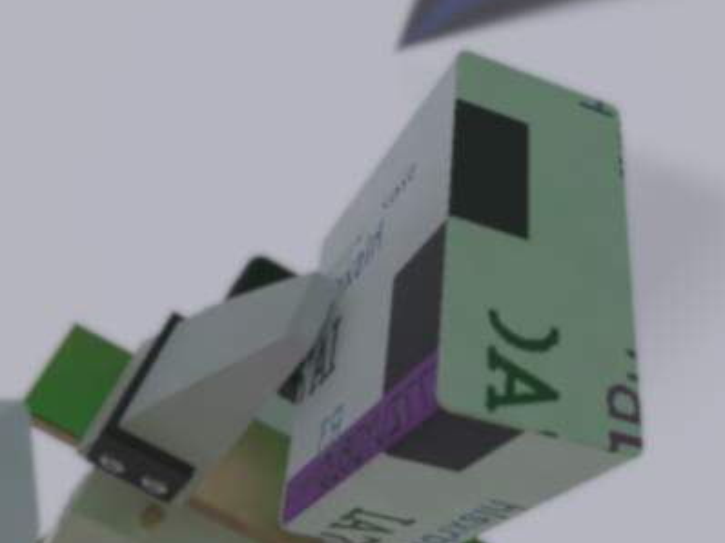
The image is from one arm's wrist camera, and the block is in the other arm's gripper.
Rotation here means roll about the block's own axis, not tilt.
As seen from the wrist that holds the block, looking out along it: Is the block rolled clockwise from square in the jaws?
Yes
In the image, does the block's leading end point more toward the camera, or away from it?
Toward
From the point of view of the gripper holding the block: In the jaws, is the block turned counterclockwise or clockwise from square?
Clockwise
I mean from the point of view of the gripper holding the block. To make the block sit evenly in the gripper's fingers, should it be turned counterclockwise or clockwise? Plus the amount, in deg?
15 degrees counterclockwise
